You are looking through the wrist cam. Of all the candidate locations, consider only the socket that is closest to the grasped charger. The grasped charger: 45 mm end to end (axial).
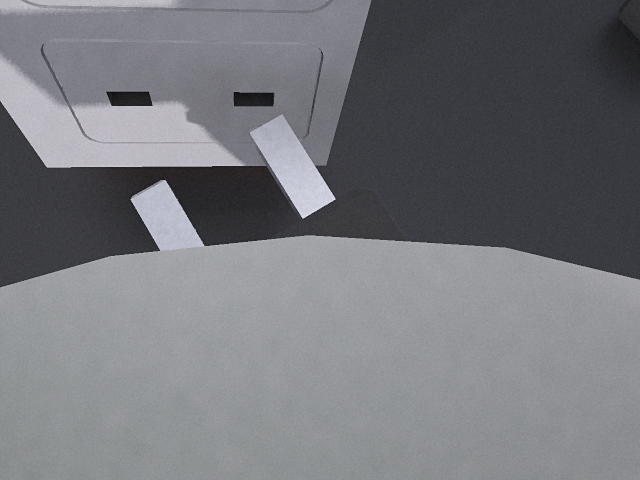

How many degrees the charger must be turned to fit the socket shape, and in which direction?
6° clockwise
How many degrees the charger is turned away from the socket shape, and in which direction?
6° counterclockwise
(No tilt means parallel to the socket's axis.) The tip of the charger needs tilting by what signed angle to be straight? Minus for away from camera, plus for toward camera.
-4°
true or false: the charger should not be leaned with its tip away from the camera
false
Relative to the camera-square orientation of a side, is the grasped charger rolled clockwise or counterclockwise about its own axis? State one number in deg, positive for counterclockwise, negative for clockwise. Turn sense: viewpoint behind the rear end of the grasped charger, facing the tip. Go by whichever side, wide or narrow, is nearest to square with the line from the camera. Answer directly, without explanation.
-3
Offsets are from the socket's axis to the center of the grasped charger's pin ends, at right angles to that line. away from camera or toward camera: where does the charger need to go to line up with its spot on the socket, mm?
away from camera, 6 mm
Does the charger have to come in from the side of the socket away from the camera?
No
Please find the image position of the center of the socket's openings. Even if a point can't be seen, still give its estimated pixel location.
[192, 99]
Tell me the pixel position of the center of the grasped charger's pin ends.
[207, 157]
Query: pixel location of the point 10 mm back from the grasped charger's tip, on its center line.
[238, 207]
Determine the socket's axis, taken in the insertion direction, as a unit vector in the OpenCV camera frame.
[-0.05, -0.95, 0.31]
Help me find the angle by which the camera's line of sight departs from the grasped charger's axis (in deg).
72
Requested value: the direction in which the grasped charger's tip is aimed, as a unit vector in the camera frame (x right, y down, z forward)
[-0.52, -0.84, 0.13]
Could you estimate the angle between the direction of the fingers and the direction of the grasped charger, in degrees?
68
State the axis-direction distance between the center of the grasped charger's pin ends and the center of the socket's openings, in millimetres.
14
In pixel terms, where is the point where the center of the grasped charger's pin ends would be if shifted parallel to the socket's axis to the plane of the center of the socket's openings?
[207, 82]
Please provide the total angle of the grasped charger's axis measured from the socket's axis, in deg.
30
